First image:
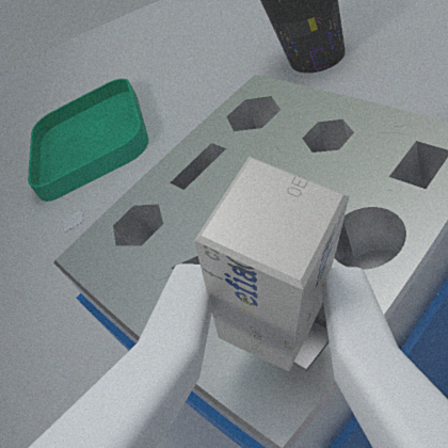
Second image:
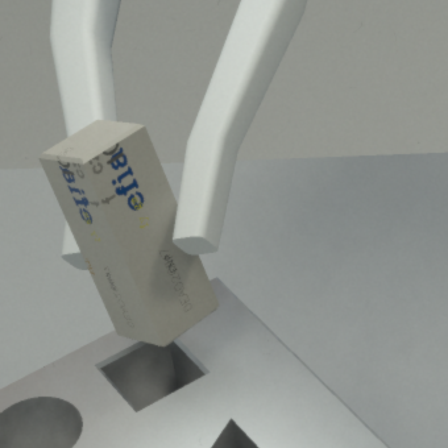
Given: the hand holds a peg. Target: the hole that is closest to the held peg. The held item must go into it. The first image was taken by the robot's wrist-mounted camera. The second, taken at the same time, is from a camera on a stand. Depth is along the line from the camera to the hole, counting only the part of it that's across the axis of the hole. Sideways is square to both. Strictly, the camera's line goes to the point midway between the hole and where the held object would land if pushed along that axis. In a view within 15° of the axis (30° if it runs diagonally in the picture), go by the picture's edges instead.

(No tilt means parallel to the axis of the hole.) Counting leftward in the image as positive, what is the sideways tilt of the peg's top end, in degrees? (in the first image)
-11°
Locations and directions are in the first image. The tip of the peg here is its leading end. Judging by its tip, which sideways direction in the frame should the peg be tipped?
Right
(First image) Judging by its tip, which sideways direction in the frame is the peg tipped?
Left
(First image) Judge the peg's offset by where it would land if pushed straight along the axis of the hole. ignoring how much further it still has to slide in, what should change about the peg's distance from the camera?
make it farther
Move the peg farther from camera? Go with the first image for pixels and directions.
Yes
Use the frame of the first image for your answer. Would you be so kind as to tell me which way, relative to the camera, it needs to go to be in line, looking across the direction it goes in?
Away from the camera
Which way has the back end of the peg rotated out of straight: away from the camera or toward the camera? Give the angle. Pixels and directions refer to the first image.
Toward the camera, 18°
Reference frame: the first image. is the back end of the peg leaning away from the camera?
no
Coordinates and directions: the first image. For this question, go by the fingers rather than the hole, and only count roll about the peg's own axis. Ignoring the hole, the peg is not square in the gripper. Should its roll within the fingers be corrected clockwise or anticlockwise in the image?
Anticlockwise
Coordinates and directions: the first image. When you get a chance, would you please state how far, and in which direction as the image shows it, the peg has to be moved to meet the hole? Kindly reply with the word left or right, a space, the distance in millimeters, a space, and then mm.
right 7 mm
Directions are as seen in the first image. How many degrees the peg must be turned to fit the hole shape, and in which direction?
13° clockwise
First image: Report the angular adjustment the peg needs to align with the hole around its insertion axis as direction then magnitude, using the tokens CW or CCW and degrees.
CW 13
